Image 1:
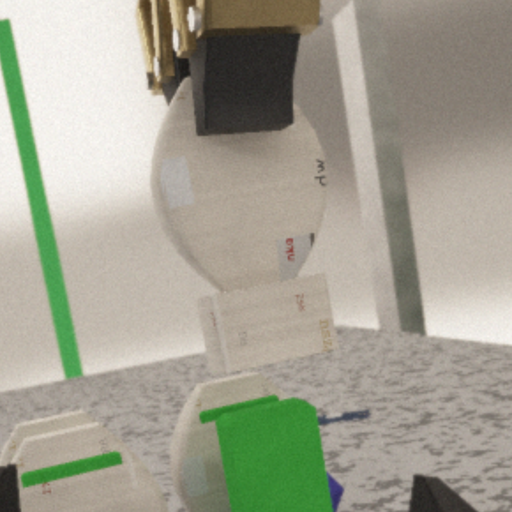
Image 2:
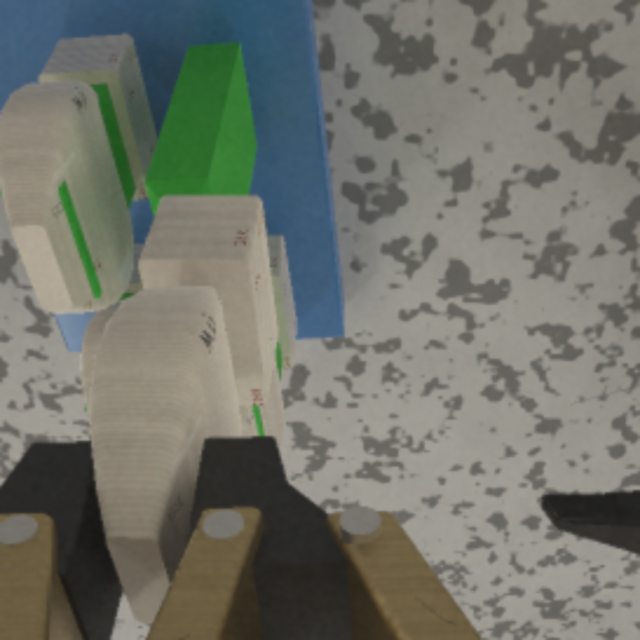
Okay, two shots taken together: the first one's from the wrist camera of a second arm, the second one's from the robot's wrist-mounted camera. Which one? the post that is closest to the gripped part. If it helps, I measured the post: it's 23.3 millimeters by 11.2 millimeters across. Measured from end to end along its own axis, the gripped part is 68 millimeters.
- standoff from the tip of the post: 12.0 mm
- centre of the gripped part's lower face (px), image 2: (223, 271)
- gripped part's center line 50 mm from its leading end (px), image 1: (233, 152)
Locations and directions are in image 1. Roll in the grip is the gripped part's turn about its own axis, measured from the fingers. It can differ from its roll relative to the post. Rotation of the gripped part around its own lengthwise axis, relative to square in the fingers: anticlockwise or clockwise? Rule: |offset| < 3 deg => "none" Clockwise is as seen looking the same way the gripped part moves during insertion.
none
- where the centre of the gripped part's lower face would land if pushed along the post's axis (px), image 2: (230, 233)
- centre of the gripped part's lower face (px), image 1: (273, 360)
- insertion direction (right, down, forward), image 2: [0.00, -0.75, 0.67]
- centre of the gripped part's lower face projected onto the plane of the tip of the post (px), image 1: (281, 408)
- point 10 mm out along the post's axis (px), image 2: (181, 276)
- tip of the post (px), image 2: (189, 244)
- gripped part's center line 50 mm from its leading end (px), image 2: (170, 480)
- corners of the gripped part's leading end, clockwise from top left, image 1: (209, 371), (315, 348), (340, 349), (225, 374)
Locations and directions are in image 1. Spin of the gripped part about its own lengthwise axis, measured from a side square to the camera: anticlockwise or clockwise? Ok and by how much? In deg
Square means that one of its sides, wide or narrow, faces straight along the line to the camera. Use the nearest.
anticlockwise, 17 deg
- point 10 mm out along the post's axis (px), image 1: (256, 368)
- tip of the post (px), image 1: (263, 406)
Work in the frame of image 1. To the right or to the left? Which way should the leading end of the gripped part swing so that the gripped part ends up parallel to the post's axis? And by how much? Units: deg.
left, 1 deg
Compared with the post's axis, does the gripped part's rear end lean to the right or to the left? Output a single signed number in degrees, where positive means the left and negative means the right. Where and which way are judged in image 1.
1
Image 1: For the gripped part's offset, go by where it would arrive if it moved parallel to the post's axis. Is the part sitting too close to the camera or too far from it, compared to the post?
Too close
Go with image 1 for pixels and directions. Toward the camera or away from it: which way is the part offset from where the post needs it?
Toward
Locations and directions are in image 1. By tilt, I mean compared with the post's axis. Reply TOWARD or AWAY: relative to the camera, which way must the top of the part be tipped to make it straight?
TOWARD
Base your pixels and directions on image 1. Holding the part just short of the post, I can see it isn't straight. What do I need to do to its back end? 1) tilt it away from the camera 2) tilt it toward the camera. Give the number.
2
